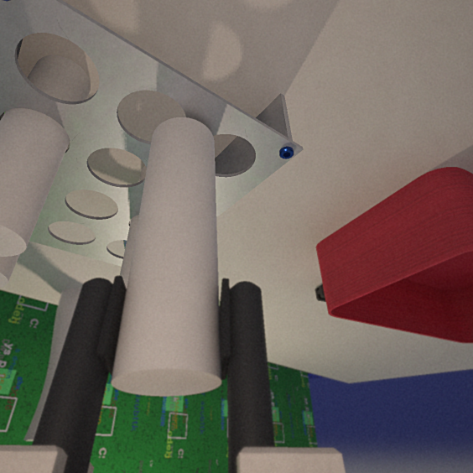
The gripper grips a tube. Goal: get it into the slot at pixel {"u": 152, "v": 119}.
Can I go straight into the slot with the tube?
No. Tilt the tube's back end 5 deg farther from the camera, pivoting on its tip. Move the tube 1.46 cm left and 0.72 cm closer to the camera. Then push it straight in.
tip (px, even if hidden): [183, 141]
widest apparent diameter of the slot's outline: 71 px
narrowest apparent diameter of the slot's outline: 53 px
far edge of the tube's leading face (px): [179, 162]
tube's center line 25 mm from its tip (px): [180, 182]
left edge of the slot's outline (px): [116, 113]
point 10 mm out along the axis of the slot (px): [148, 135]
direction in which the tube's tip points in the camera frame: [-0.03, -0.75, 0.67]
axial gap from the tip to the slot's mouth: 0.23 cm
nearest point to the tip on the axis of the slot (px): [151, 123]
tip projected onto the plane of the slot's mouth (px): [183, 138]
